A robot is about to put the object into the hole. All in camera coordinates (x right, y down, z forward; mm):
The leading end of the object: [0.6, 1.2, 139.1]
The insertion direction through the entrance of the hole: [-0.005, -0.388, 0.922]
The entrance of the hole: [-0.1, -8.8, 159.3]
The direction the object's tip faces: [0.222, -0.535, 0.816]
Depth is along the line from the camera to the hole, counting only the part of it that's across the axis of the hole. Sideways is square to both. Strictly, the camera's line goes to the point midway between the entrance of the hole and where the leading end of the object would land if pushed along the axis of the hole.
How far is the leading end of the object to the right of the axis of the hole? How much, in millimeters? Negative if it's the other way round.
+1
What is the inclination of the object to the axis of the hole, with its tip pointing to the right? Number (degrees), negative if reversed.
+13
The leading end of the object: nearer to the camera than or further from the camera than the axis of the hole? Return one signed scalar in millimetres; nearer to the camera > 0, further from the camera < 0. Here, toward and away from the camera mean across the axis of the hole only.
-1
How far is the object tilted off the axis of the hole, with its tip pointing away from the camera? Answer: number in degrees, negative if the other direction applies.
-10
